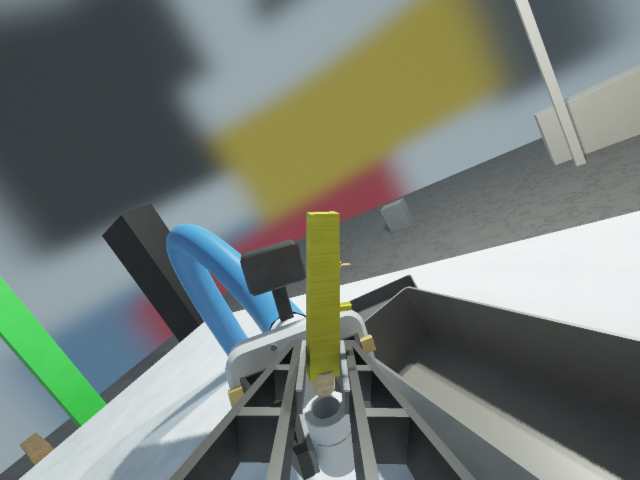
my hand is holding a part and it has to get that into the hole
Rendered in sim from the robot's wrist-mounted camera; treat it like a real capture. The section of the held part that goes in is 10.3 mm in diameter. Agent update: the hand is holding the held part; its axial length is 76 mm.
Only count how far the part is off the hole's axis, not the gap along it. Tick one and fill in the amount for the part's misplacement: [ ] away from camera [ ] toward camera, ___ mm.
Away from camera, 5.9 mm
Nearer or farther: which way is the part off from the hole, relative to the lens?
Farther
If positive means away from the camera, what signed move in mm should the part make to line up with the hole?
-5.9 mm
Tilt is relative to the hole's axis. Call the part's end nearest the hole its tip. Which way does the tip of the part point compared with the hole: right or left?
Left
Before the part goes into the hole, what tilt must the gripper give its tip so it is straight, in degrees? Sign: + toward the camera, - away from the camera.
+5°
